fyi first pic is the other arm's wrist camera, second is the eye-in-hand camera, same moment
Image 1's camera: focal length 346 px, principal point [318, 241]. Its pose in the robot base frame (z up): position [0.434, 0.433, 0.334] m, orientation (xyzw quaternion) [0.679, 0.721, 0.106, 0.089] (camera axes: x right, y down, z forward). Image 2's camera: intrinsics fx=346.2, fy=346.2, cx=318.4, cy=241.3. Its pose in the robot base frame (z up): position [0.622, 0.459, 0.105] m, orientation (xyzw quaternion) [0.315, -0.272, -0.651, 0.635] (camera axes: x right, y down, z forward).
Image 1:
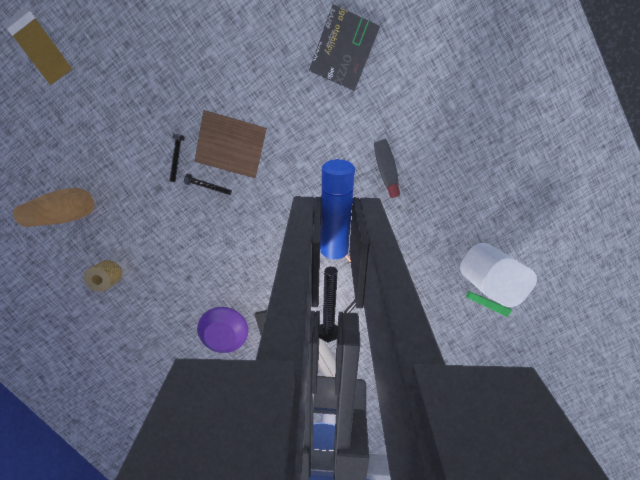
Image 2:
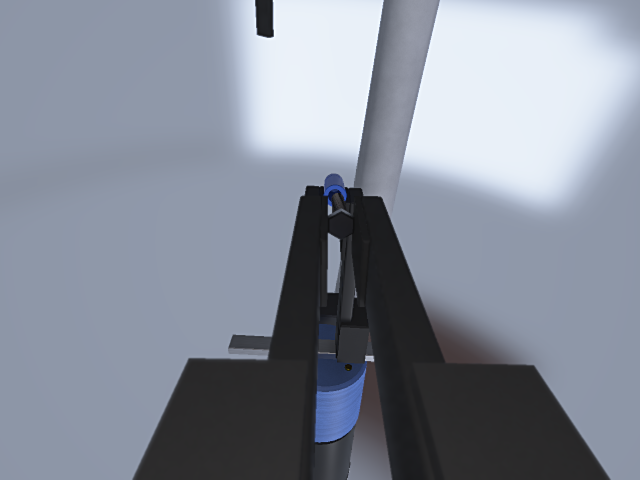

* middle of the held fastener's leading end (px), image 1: [331, 270]
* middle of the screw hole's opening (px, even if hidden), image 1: [334, 251]
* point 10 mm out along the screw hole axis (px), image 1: [333, 269]
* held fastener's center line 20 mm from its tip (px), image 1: [329, 302]
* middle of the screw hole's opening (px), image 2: [335, 196]
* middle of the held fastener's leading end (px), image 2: [337, 198]
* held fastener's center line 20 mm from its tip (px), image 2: [339, 209]
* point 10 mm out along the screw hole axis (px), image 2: [335, 200]
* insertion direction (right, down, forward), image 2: [0.02, -0.34, 0.94]
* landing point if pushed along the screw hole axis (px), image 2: [337, 193]
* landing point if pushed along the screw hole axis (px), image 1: [331, 249]
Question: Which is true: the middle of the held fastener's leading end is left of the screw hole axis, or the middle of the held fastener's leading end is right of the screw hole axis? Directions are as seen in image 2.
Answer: right
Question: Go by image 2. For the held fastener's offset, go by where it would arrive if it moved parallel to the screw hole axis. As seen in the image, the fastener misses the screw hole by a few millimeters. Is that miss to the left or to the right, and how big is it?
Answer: To the right, 1.0 mm
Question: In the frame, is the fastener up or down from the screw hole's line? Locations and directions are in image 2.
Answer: It's up from the line in the frame.
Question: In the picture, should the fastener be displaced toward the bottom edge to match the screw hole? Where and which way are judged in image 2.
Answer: Yes
